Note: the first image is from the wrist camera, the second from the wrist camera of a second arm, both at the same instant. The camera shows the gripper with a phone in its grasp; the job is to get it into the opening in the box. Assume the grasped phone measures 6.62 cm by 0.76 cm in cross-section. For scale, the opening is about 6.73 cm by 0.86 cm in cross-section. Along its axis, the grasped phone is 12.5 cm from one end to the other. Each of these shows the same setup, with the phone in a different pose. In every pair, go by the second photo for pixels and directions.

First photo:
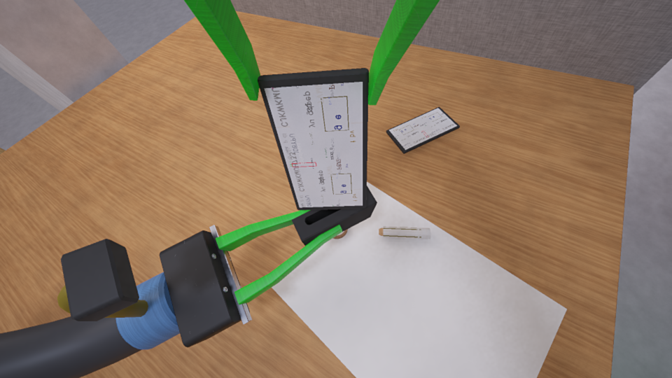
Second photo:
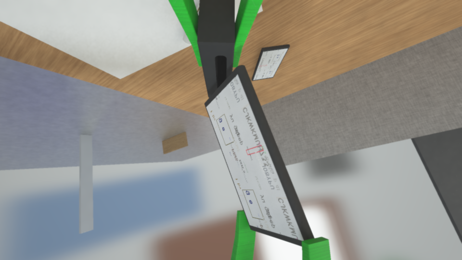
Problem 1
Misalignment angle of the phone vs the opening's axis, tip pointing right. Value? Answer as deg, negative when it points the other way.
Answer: -21.3
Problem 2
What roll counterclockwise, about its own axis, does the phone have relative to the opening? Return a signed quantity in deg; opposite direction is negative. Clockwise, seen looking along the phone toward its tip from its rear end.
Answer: -27.6
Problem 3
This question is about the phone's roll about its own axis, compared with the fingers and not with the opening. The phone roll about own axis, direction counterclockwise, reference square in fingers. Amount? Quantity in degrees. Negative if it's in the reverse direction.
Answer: -2.4
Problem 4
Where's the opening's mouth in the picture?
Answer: [221, 80]

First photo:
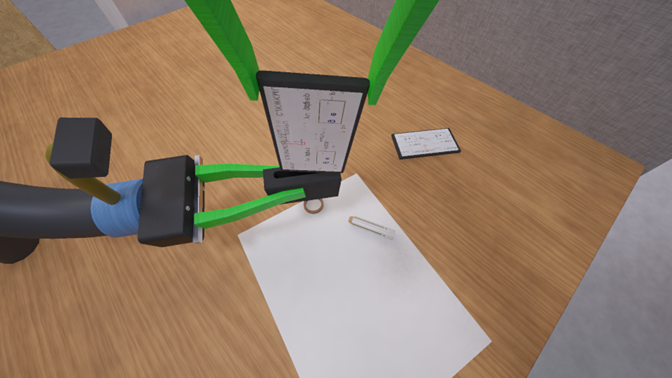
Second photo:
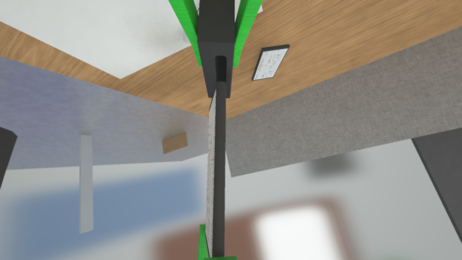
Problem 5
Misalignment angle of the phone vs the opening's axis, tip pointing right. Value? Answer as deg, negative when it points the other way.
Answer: -0.1
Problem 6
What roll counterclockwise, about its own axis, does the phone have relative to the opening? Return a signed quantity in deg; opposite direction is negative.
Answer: -9.5
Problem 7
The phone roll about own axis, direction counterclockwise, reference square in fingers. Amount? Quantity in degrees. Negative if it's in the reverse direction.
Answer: 0.0
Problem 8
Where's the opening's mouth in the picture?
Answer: [221, 80]

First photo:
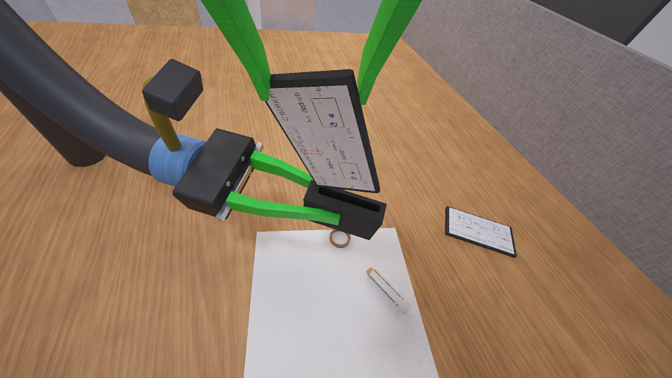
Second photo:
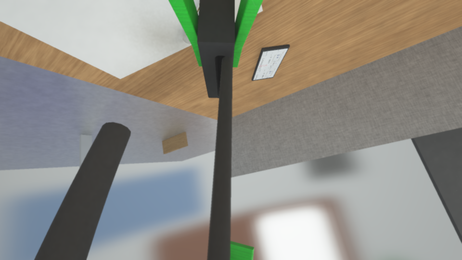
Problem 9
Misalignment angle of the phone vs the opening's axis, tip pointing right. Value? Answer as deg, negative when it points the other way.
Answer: 1.5
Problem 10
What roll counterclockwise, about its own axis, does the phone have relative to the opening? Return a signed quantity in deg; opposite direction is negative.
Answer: 0.9
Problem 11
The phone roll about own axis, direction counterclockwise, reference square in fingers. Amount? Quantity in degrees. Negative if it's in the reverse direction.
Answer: -17.1
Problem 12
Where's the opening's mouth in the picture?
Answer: [221, 80]
